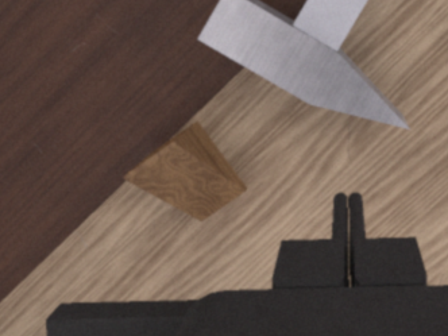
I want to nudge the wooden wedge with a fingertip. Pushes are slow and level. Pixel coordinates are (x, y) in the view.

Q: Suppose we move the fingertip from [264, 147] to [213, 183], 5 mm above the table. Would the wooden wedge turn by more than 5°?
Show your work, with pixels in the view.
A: In the view, it goes mostly left.
The center of mass is at [186, 169]. Projected to the push's height, it's at [190, 164].
The push's line passes below the center of mass.
Pushing left, below the center of mass, turns it clockwise.
Answer: Yes
